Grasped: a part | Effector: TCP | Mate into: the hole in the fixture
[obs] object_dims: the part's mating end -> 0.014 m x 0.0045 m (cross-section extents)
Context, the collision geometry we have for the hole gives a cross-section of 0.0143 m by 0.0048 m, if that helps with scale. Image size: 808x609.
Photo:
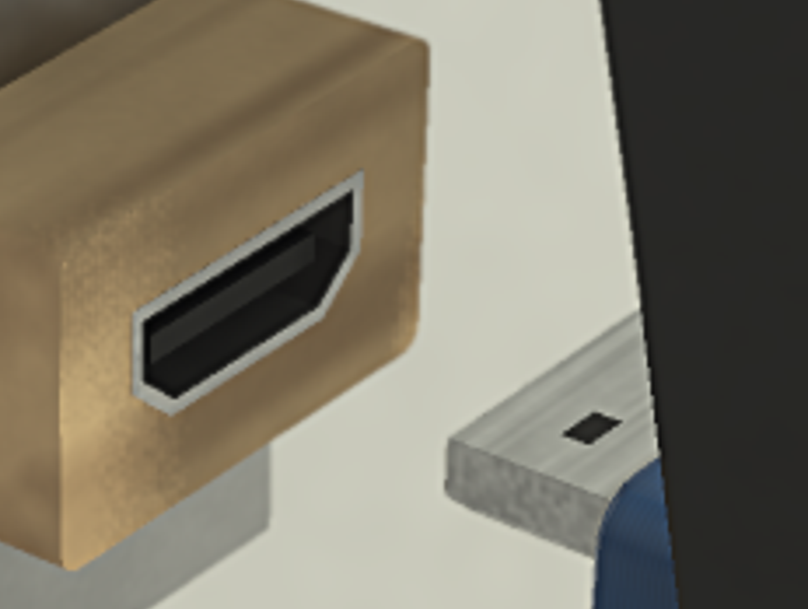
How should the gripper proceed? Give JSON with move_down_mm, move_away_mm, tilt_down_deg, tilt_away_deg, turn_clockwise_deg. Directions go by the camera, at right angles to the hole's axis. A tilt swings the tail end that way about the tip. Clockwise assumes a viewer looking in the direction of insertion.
{"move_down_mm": 0.0, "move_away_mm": 0.0, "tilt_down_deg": 0, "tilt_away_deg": 0, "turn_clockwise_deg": 0}
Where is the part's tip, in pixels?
(545, 412)
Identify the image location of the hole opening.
(248, 303)
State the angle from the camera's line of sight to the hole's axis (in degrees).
58
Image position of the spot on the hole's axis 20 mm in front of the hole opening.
(642, 449)
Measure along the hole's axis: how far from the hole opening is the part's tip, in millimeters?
15.3 mm
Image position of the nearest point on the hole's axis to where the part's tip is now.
(544, 413)
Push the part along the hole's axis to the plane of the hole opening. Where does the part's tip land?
(248, 302)
